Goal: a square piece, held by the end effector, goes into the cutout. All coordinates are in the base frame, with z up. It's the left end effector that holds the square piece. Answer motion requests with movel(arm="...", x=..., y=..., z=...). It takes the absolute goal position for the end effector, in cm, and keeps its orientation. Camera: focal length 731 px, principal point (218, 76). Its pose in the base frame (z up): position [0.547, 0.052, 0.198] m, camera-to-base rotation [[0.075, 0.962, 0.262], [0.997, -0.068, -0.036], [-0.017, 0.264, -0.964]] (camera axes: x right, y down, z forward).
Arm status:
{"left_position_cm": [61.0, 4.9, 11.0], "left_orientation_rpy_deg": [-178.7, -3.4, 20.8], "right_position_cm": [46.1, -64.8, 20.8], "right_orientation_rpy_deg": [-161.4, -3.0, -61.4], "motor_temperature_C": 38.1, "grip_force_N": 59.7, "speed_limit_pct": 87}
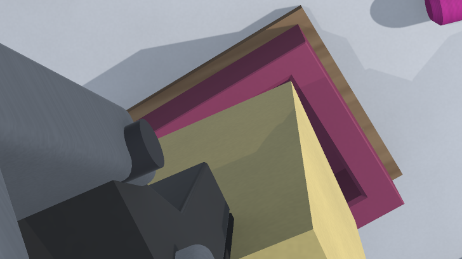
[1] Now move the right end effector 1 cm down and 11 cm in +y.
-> movel(arm="right", x=46.1, y=-53.8, z=19.8)
